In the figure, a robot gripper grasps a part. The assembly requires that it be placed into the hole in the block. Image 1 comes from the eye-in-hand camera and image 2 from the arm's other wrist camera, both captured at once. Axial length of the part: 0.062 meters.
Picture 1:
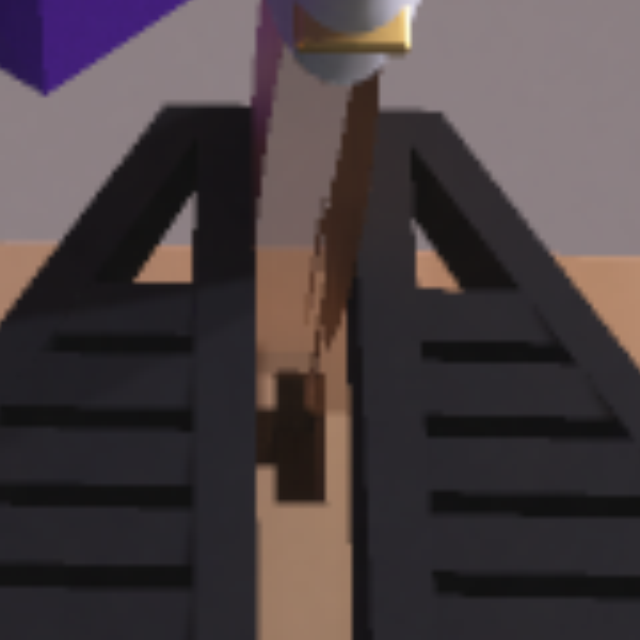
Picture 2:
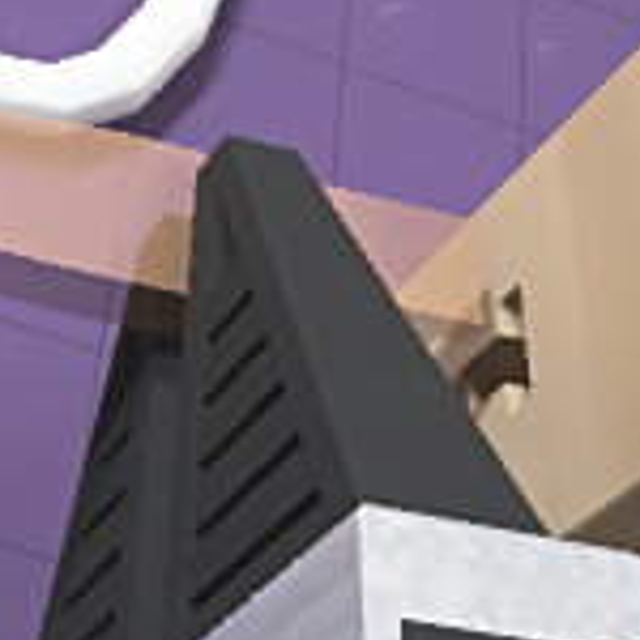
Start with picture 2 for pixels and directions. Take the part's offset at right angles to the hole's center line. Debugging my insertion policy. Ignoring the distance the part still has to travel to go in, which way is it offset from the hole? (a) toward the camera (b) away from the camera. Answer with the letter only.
b
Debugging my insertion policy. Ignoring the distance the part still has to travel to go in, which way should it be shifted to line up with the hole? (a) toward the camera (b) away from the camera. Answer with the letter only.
a
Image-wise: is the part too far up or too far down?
Too far up
